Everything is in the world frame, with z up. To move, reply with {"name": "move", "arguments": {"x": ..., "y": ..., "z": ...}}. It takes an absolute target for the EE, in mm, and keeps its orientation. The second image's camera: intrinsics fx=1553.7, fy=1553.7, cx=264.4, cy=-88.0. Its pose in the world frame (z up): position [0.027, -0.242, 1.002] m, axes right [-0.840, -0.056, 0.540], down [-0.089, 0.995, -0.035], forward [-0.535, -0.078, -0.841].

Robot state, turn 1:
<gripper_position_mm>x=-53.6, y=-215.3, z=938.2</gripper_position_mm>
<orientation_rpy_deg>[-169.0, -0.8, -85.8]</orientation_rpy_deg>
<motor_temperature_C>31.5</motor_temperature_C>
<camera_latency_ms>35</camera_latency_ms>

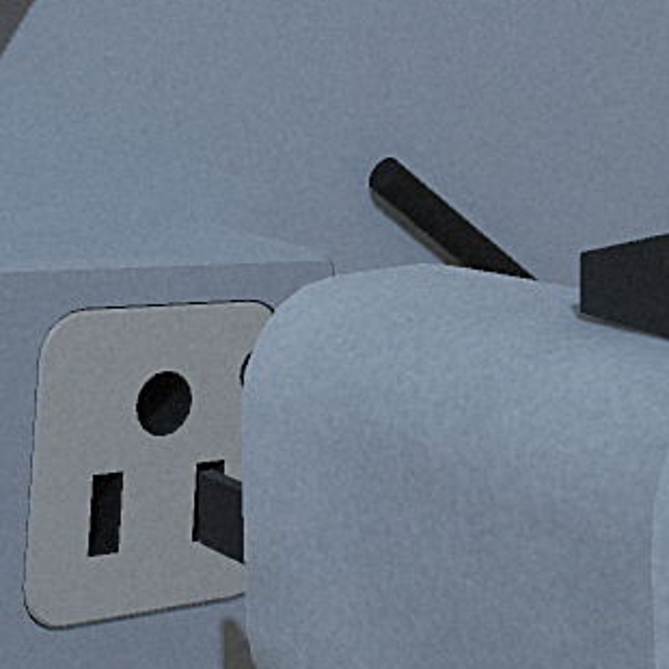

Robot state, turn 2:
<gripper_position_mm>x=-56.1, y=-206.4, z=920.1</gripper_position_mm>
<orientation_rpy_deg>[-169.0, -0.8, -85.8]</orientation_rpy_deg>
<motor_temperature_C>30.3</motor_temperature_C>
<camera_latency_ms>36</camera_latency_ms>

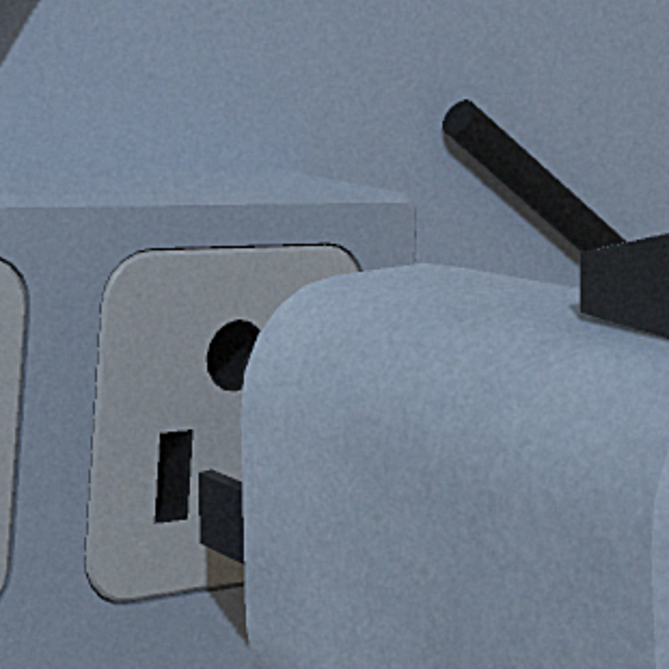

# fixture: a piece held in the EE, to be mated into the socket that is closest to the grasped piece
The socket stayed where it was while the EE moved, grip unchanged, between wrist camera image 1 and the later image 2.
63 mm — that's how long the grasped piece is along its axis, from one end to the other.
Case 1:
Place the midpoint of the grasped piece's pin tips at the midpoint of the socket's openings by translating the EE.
{"name": "move", "arguments": {"x": -57.5, "y": -206.5, "z": 913.1}}
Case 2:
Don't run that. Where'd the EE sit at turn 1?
x=-53.6, y=-215.3, z=938.2
